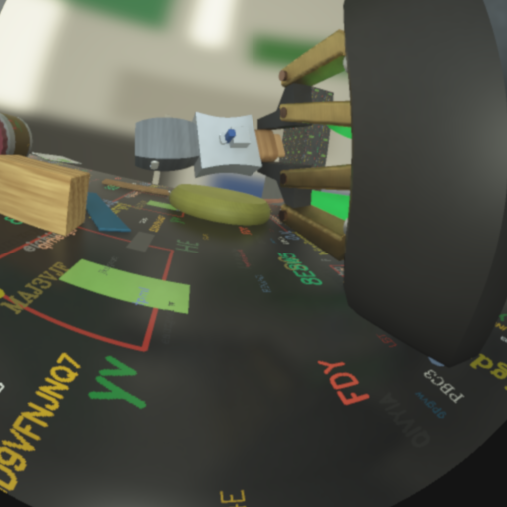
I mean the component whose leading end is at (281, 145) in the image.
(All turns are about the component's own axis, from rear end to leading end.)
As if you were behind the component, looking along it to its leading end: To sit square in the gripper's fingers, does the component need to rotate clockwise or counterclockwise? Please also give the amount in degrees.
Clockwise, 25 degrees
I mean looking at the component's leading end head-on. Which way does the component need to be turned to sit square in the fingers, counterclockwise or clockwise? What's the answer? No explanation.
Counterclockwise
